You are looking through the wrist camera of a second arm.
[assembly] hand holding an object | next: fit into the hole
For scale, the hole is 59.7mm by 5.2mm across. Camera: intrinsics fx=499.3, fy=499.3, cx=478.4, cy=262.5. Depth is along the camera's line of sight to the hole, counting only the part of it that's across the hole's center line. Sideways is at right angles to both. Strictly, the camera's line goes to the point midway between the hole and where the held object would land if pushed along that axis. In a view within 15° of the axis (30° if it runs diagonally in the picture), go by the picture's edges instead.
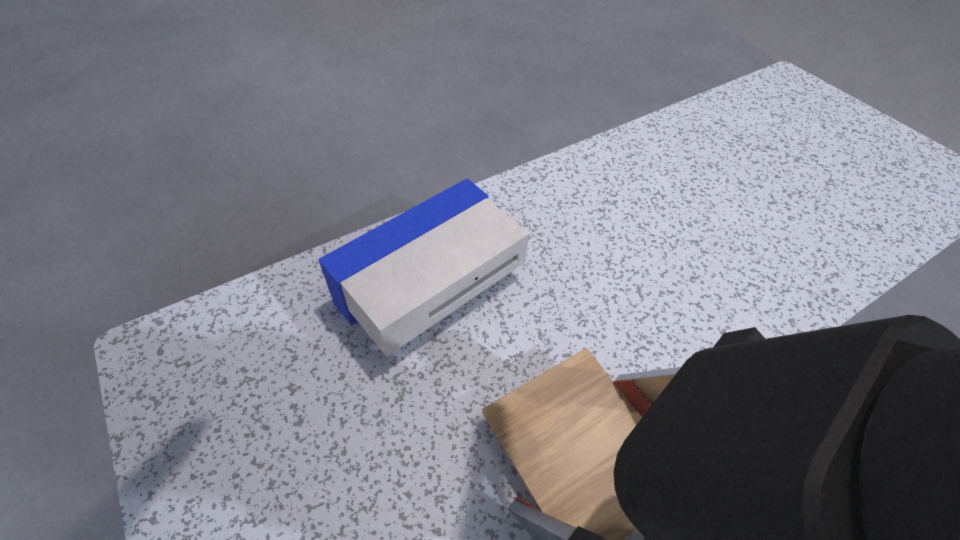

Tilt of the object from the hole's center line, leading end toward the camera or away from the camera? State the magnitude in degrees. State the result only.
Away, 3 deg
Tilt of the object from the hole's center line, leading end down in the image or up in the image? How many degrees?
Up, 10 deg
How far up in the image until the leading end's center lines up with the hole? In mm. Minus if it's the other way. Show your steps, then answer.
Leading end at (535, 379), hole at (475, 285)
Gap along the axis ≈ 55.0 mm
Pushed straight in, it lands at (462, 304)
Its miss has a component of 23.1 px down in the image
Scale that way ≈ 1.92 px/mm
Offset = 23.1 / 1.92 = 12.0 mm
Answer: 12.0
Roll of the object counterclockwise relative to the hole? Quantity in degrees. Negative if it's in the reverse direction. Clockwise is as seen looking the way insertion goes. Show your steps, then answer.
Across its leading end, its midline runs from (481, 410) to (586, 349)
Matched to the hole, that would run from (481, 408) to (585, 351)
So it's rolled about 5° counterclockwise
Answer: 5
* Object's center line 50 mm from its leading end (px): (601, 475)
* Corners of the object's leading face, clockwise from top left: (481, 408), (586, 347), (585, 351), (481, 412)
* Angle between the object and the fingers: 65 deg
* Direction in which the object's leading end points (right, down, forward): [-0.50, -0.70, 0.51]
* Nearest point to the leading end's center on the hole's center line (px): (551, 358)
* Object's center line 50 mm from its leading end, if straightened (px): (617, 462)
